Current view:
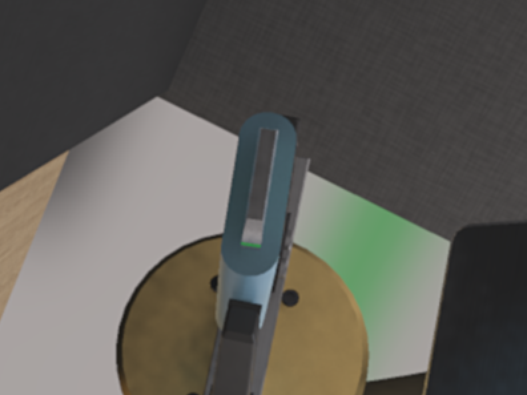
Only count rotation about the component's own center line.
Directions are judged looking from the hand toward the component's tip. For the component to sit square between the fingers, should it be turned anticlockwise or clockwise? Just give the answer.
anticlockwise

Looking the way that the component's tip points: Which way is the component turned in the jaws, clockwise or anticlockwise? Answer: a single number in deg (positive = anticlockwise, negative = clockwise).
-3

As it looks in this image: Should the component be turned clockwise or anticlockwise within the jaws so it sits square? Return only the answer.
clockwise

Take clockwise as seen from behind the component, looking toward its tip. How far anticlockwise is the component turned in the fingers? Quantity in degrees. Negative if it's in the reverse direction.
-3

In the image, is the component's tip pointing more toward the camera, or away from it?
toward
